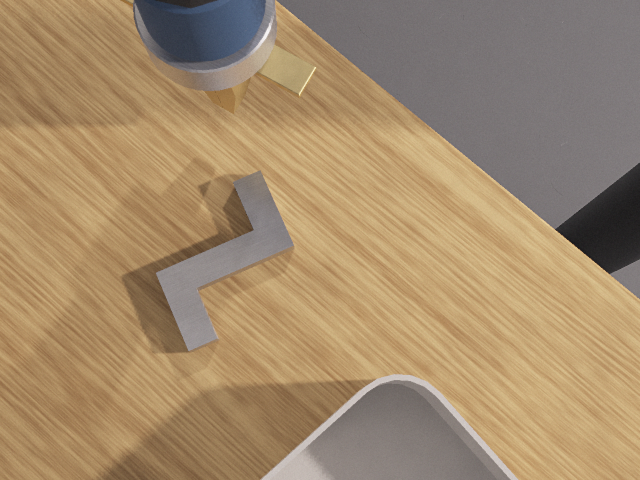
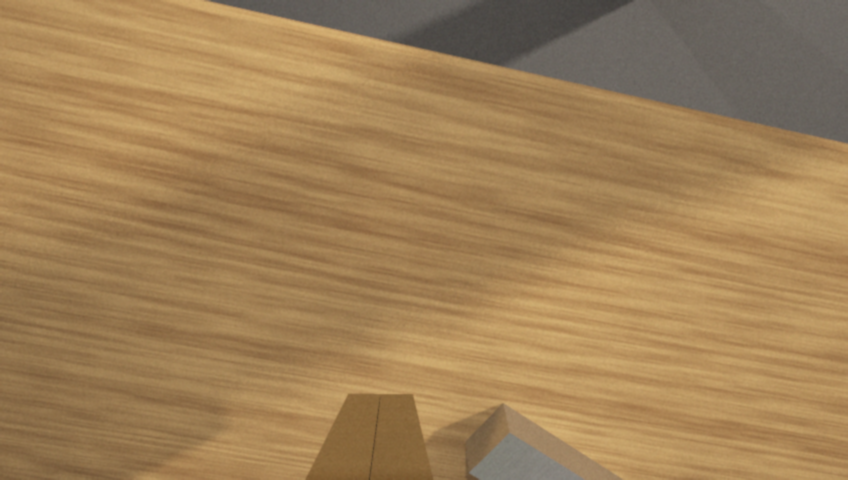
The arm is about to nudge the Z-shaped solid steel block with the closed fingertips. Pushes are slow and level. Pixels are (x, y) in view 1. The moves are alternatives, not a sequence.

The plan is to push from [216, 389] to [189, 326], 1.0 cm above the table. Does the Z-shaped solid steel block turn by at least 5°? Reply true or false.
true

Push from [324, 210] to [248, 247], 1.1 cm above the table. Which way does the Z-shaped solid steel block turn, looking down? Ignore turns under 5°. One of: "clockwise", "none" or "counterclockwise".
none

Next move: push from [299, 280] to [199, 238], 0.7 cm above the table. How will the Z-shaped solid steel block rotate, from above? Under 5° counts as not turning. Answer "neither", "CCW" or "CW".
CCW

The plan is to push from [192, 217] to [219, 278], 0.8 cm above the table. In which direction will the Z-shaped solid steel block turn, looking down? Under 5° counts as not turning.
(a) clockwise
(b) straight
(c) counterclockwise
c

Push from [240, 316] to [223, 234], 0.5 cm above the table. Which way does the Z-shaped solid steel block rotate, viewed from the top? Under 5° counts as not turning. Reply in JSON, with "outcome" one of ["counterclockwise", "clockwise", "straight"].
{"outcome": "straight"}

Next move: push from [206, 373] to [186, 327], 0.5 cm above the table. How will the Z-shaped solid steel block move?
It slides, and turns clockwise by about 15° (seen from above).
